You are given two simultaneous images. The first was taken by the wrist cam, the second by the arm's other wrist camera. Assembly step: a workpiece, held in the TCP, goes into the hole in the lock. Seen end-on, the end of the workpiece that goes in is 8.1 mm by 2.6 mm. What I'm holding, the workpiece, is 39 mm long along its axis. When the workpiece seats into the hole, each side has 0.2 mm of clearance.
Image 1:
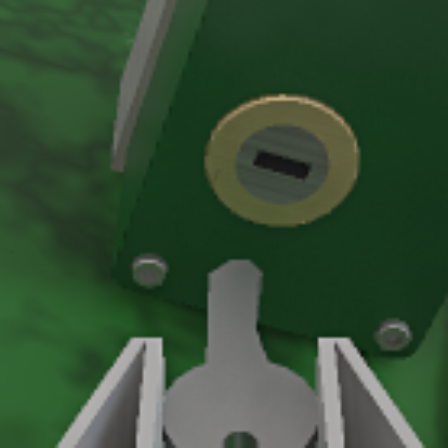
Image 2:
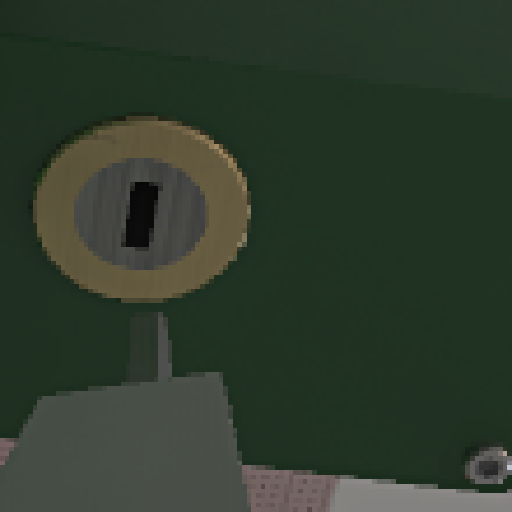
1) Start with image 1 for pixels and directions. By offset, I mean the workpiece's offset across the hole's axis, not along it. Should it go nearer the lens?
No

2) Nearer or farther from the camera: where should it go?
farther

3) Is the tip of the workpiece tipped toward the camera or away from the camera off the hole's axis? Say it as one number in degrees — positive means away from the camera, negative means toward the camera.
0

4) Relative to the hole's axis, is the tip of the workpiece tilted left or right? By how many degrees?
0°

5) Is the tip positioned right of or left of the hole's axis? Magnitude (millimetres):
6.2 mm left

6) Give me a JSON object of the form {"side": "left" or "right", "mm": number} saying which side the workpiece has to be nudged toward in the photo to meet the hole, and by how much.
{"side": "right", "mm": 6.2}

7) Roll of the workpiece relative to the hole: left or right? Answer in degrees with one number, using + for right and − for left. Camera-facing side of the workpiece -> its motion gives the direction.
-19
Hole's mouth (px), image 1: (282, 165)
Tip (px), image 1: (240, 268)
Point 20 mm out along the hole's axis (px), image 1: (285, 244)
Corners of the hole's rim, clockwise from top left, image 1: (258, 149), (312, 164), (305, 180), (252, 165)
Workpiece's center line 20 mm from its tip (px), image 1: (240, 367)
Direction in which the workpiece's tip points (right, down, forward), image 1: [0.00, -0.60, 0.80]
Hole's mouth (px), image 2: (140, 215)
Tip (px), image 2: (152, 329)
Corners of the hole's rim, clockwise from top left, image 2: (132, 180), (160, 183), (148, 249), (121, 246)
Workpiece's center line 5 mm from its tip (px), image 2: (152, 362)
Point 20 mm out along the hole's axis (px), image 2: (139, 329)
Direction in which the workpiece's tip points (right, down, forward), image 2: [0.00, -0.60, 0.80]
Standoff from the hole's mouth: 28.6 mm
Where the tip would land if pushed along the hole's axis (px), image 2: (153, 161)
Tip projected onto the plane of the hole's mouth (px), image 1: (240, 151)

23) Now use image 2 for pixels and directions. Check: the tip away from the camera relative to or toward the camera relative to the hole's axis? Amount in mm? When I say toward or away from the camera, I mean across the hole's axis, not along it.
6.6 mm toward
